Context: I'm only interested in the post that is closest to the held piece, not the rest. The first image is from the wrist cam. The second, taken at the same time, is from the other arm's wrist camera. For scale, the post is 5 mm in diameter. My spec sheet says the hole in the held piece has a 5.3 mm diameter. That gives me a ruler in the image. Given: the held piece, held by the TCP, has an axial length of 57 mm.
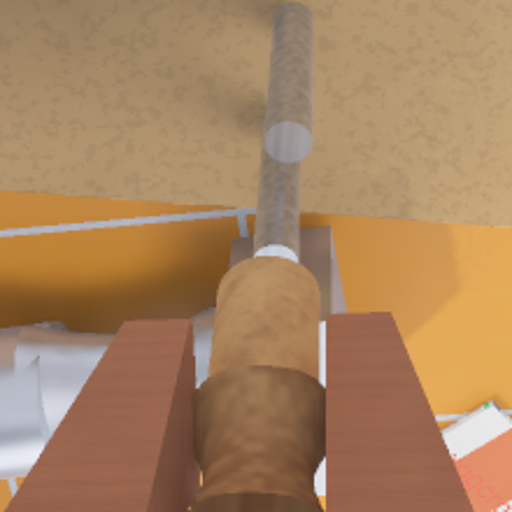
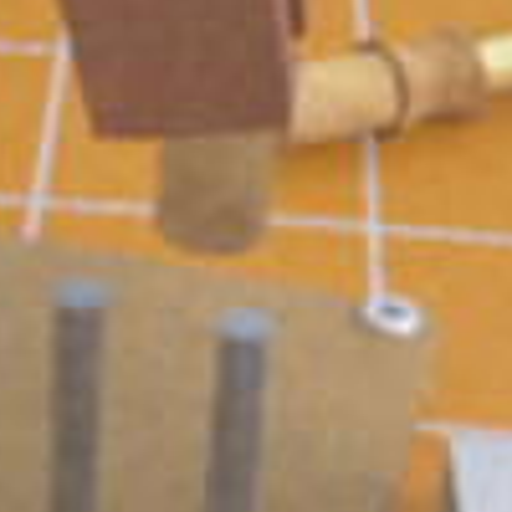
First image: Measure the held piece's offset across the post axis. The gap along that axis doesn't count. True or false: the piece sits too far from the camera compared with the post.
False
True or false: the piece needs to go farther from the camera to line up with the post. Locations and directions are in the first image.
True
